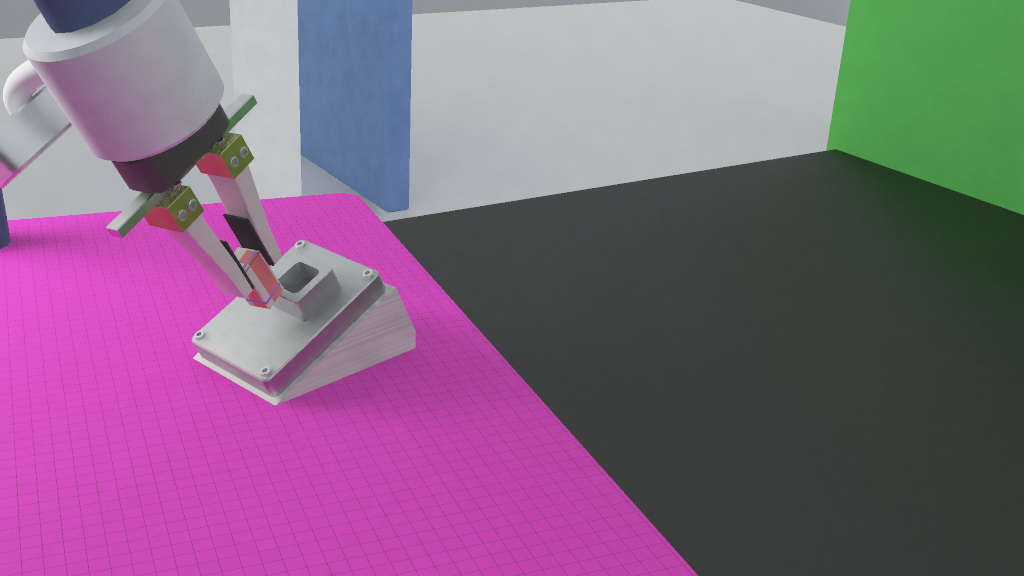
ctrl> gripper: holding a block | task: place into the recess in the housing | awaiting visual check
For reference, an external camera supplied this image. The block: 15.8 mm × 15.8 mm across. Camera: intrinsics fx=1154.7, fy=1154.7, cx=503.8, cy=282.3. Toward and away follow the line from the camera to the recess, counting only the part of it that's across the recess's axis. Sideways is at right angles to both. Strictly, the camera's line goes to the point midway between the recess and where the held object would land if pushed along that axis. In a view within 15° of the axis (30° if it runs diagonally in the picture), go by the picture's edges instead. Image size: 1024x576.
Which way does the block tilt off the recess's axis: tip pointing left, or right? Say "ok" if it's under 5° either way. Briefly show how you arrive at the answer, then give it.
Tip at (267, 297)
30 mm back along its center line: (243, 262)
If it were straight, that would be at (245, 259)
The difference has a component of 3.3 px left
At about 1.85 px/mm, that's 3.3 / 1.85 = 1.8 mm
Its rear end leans asin(1.8 / 30) = 3° that way, so its tip points right
Answer: ok

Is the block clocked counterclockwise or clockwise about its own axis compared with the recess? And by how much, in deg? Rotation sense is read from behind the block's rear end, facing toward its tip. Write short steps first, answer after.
Across its tip, its midline runs from (260, 307) to (273, 288)
Matched to the recess, that would run from (258, 306) to (275, 288)
So it's rolled about 14° counterclockwise
Answer: 14° counterclockwise

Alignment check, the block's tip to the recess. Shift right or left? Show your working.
Tip at (267, 297), recess at (297, 277)
Gap along the axis ≈ 1.7 mm
Pushed straight in, it lands at (268, 299)
Its miss has a component of 36.0 px left
Scale that way ≈ 1.78 px/mm
Offset = 36.0 / 1.78 = 20.2 mm
Answer: right

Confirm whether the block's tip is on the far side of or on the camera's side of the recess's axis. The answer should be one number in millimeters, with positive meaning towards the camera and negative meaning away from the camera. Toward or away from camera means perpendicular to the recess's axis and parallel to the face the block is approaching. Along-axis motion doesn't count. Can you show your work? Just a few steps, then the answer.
Tip at (267, 297), recess at (297, 277)
Gap along the axis ≈ 1.7 mm
Pushed straight in, it lands at (268, 299)
Its miss has a component of 6.3 px towards the camera
Scale that way ≈ 1.06 px/mm
Offset = 6.3 / 1.06 = 5.9 mm
Answer: 5.9

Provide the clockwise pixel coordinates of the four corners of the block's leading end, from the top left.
(264, 286), (283, 290), (270, 308), (251, 305)

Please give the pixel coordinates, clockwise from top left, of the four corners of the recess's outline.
(273, 283), (298, 260), (321, 271), (296, 294)

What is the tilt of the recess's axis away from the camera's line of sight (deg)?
53

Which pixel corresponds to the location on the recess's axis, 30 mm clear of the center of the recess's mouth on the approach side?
(277, 239)

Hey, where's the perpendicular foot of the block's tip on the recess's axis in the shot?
(296, 275)
